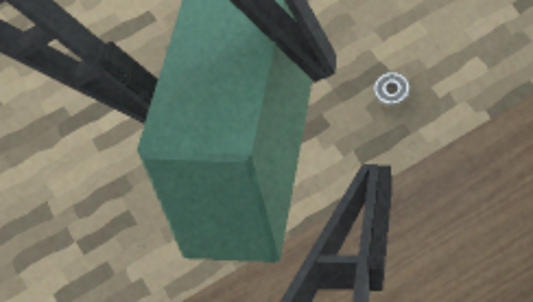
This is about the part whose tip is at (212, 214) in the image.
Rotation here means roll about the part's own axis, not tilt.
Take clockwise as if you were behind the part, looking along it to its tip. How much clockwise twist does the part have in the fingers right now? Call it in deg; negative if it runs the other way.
-32
